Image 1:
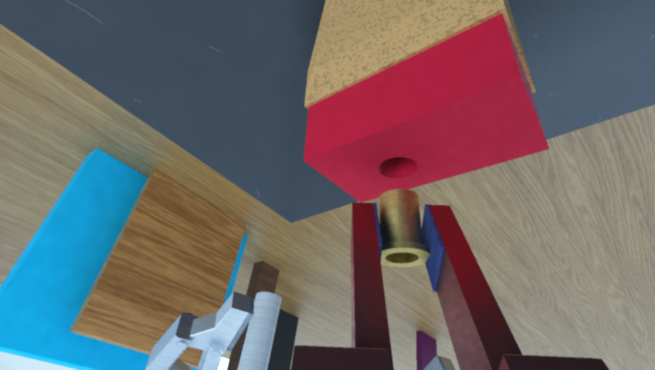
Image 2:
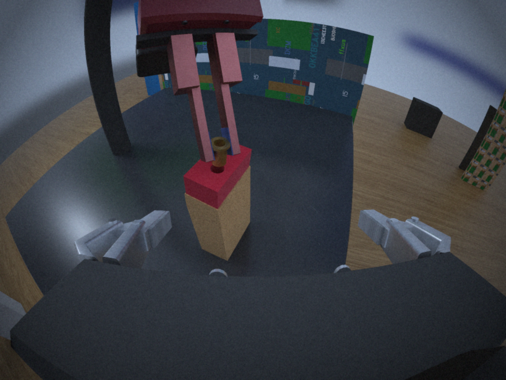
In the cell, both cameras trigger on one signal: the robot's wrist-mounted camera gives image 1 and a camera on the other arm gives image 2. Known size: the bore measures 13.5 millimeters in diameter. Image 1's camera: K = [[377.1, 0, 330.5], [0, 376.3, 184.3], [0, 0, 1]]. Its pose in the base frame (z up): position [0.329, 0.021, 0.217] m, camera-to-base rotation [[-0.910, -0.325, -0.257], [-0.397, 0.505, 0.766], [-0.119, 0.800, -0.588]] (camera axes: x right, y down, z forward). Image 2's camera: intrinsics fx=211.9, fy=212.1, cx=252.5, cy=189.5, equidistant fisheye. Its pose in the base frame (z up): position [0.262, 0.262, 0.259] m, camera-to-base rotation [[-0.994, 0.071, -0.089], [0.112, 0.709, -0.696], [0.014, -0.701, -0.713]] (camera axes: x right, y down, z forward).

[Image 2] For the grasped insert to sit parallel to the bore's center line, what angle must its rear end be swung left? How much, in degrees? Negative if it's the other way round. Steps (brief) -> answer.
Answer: Tip at (219, 161)
20 mm back along its center line: (219, 143)
If it were straight, that would be at (219, 143)
The difference has a component of 0.0 px left
At about 1.2 px/mm, that's 0.0 / 1.2 = 0.0 mm
Its rear end leans asin(0.0 / 20) = 0° that way
Answer: 0

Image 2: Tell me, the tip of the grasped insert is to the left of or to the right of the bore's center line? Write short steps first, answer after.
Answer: Tip at (219, 161), bore at (217, 168)
Gap along the axis ≈ 10.4 mm
Pushed straight in, it lands at (218, 170)
Its miss has a component of 1.3 px right
Scale that way ≈ 1.07 px/mm
Offset = 1.3 / 1.07 = 1.2 mm
Answer: Right

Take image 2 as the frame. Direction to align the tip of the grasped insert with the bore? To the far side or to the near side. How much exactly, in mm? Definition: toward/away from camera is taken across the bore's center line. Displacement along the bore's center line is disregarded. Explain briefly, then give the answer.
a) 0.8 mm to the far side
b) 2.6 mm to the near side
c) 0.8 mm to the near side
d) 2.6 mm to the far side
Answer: Image 2: tip at (219, 161), bore at (217, 168)
Image 1: tip at (398, 198), bore at (398, 168)
Let g be the gap along the axis, d the offset away from image 2's camera, and s the offset to the right in image 2
s ≈ 1.2 mm
In image 2 it looks 5.8 mm out along the axis: 0.73 g + 0.69 d = 5.8
In image 1 it looks 10.3 mm out along the axis: 0.84 g - 0.45 d + 0.3 s = 10.3
Solving: g = 10.4 mm, d = -2.6 mm
Answer: d
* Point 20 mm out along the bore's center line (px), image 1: (401, 220)
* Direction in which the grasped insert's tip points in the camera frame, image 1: [0.04, -0.86, 0.50]
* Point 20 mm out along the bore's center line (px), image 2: (217, 151)
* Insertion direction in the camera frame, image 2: [-0.13, 0.65, 0.74]
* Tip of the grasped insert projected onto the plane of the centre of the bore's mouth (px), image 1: (397, 172)

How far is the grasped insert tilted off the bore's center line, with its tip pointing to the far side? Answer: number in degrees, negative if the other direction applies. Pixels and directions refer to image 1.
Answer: 0
